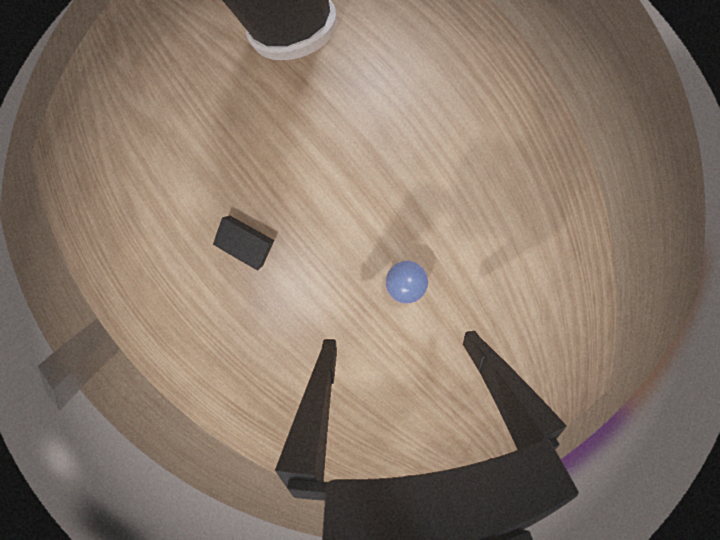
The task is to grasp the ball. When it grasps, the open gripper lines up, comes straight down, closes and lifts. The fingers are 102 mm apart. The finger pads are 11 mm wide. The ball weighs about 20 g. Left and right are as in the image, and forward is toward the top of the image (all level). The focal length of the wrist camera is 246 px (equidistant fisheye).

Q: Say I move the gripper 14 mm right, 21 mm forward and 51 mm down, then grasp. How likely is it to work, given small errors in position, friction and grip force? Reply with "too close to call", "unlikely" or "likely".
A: too close to call

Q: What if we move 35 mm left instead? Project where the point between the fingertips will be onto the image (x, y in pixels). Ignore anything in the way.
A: (357, 344)

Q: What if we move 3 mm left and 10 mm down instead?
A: (397, 336)

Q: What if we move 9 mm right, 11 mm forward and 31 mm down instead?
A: (408, 311)

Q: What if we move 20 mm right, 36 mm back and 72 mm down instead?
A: (407, 331)

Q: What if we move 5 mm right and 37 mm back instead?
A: (404, 377)

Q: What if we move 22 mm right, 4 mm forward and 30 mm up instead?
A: (442, 361)

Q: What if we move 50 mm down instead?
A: (394, 312)
